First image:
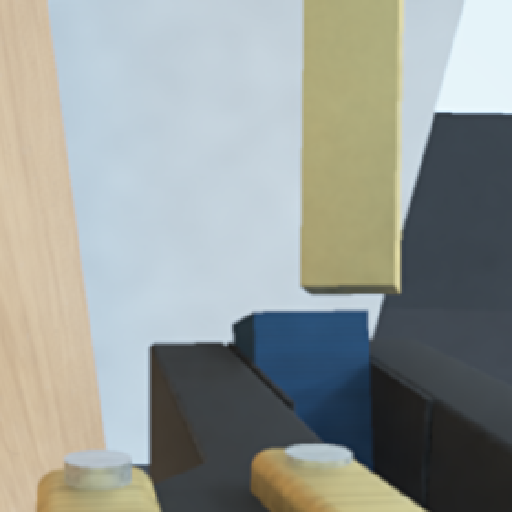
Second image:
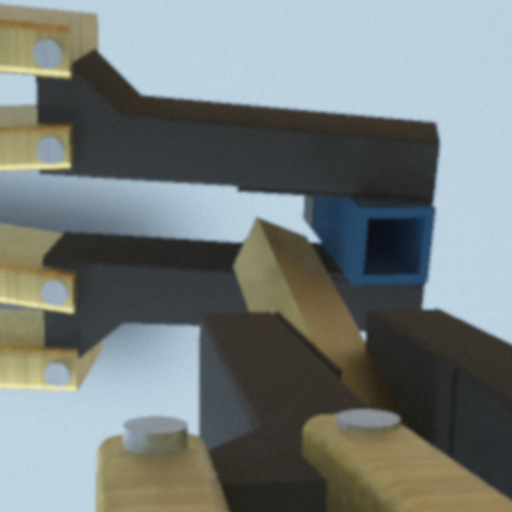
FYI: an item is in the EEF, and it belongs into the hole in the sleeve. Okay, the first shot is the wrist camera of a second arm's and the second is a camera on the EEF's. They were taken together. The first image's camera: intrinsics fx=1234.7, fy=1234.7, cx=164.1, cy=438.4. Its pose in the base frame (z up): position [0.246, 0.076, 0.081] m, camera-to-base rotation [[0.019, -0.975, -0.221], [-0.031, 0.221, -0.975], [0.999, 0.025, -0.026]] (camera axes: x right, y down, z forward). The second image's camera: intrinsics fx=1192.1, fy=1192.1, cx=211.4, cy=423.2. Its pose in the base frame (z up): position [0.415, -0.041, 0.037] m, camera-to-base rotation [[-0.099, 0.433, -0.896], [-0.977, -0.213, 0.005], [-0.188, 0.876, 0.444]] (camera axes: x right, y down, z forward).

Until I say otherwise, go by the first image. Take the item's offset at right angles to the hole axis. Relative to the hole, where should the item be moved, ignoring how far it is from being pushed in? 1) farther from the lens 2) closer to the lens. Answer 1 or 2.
1
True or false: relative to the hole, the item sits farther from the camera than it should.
False
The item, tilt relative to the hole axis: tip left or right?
left
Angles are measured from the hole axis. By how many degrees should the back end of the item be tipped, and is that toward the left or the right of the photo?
2°, toward the left.
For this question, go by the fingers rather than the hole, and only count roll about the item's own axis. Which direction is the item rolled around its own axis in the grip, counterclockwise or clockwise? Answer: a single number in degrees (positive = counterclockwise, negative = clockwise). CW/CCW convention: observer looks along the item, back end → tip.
-21
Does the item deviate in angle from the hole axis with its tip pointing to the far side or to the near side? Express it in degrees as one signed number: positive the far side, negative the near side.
+1
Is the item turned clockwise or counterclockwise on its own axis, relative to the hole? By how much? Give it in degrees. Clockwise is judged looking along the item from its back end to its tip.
21° clockwise
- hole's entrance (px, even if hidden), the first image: (297, 316)
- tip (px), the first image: (351, 290)
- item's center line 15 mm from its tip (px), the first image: (353, 133)
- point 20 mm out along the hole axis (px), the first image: (292, 139)
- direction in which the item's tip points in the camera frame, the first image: [-0.01, 1.00, 0.02]
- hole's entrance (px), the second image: (394, 246)
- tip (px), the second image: (270, 251)
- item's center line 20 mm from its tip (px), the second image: (290, 297)
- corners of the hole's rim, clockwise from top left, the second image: (367, 217), (425, 217), (419, 274), (362, 275)
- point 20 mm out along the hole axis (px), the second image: (431, 286)
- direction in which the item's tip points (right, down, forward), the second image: [-0.10, -0.45, 0.88]
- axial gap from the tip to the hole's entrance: 0.4 mm
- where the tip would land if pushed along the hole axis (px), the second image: (269, 250)
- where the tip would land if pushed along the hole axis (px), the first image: (351, 294)
